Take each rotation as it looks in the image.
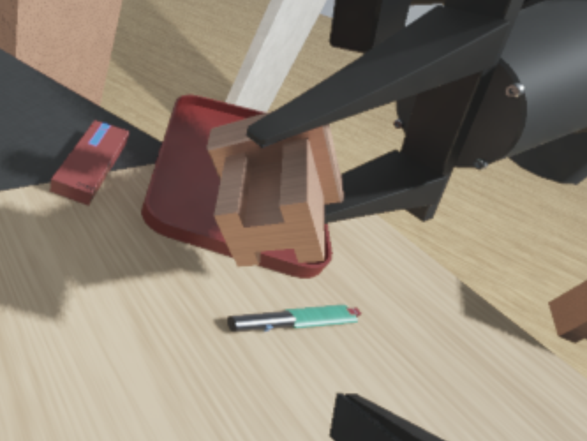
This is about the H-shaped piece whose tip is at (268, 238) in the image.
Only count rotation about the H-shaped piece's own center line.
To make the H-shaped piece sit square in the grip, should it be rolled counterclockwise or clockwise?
clockwise

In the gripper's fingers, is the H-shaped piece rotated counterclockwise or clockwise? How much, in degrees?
15° counterclockwise
